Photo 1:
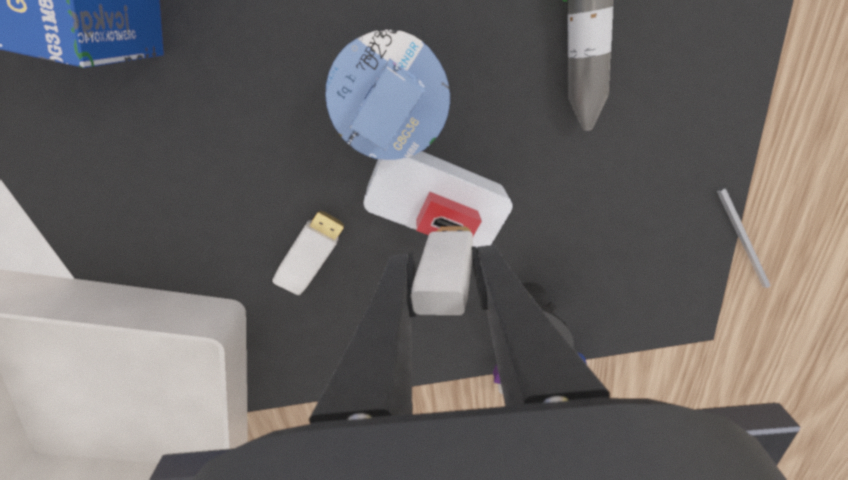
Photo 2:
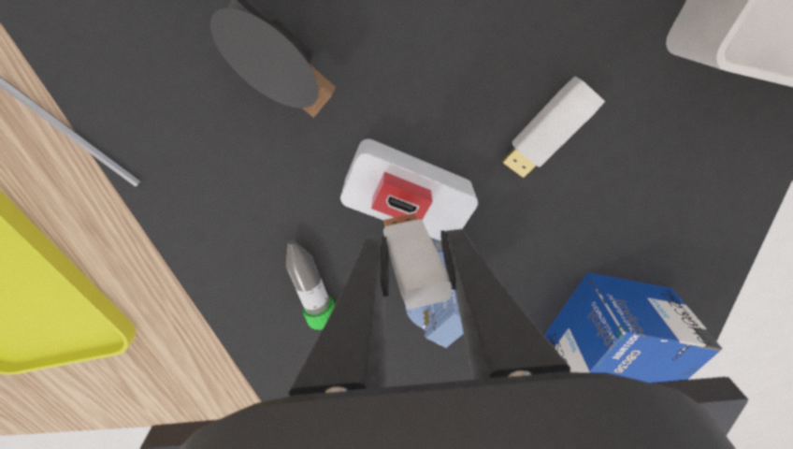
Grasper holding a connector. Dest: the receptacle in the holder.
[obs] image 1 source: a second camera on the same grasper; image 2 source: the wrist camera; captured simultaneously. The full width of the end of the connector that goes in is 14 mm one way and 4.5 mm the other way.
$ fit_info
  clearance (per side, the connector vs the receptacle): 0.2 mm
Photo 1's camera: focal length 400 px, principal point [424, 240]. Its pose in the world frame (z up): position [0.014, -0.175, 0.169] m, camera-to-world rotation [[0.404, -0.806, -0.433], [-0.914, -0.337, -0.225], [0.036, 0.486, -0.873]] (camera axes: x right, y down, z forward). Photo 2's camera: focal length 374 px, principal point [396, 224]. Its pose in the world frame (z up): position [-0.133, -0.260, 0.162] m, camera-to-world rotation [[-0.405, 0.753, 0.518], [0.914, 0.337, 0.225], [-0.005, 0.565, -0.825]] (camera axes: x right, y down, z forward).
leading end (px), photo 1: [453, 231]
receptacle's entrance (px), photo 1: [449, 225]
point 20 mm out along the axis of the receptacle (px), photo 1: [453, 249]
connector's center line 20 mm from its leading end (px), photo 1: [448, 256]
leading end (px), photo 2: [399, 220]
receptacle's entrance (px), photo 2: [401, 205]
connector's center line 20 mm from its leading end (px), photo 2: [409, 246]
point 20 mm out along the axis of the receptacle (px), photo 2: [402, 230]
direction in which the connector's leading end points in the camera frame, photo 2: [-0.20, -0.55, 0.81]
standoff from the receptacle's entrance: 9 mm
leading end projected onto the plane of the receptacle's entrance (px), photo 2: [399, 209]
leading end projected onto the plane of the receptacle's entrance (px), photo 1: [451, 221]

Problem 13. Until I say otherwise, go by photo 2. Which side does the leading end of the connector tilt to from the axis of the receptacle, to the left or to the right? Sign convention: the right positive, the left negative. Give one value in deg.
-11.7

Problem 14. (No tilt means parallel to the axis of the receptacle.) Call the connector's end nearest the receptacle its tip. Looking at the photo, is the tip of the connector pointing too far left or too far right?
It's pointing too far left.

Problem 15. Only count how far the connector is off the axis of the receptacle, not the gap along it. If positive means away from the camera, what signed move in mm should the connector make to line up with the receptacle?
-2 mm

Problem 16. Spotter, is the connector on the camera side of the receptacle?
No

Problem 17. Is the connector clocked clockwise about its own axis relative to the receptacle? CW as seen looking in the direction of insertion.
no

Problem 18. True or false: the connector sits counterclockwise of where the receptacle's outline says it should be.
True.

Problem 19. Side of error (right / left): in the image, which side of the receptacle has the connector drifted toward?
Left

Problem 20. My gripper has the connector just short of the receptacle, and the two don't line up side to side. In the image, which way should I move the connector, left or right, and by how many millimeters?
Right, 1 mm

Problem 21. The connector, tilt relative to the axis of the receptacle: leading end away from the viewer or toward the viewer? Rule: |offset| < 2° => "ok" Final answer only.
ok
